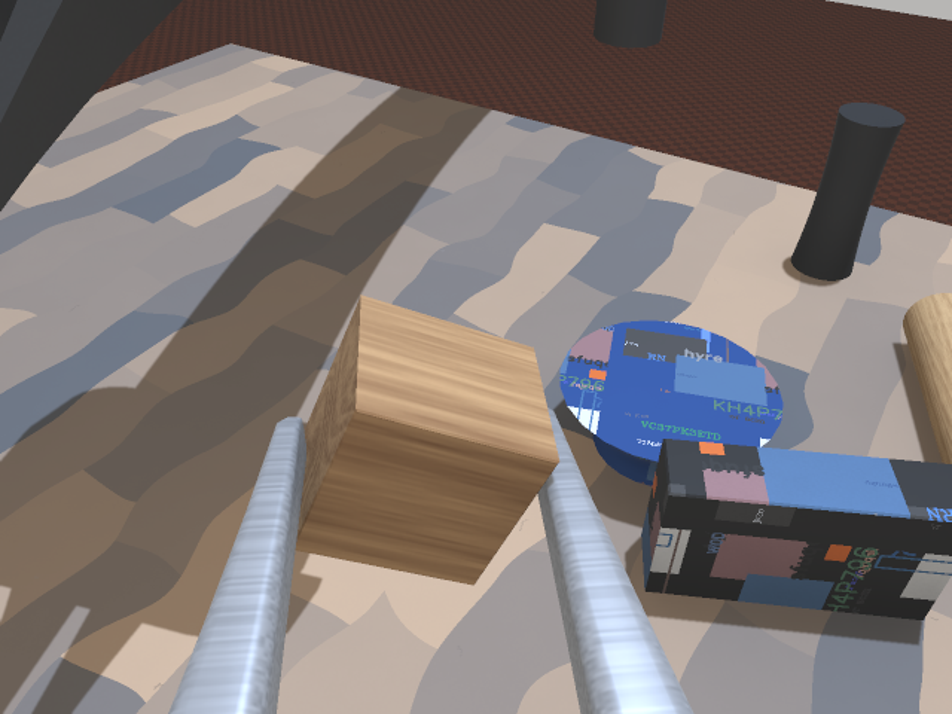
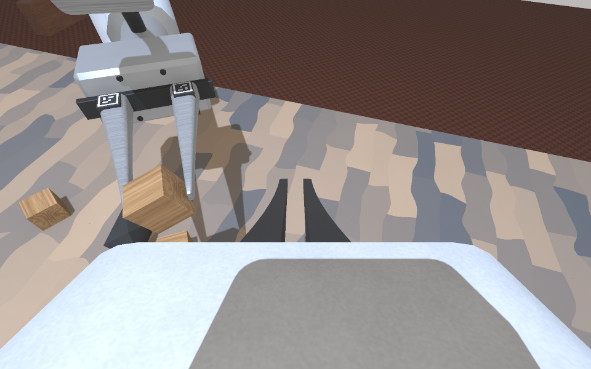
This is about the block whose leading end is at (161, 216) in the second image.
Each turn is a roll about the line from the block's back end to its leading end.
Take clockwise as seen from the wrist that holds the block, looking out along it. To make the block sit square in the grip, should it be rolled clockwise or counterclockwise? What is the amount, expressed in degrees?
counterclockwise, 23°
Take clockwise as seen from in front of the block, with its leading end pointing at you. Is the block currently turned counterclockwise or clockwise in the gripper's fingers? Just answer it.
counterclockwise
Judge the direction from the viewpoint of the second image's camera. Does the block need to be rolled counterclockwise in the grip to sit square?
no
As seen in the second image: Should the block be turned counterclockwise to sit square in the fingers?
no
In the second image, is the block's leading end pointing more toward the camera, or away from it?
toward
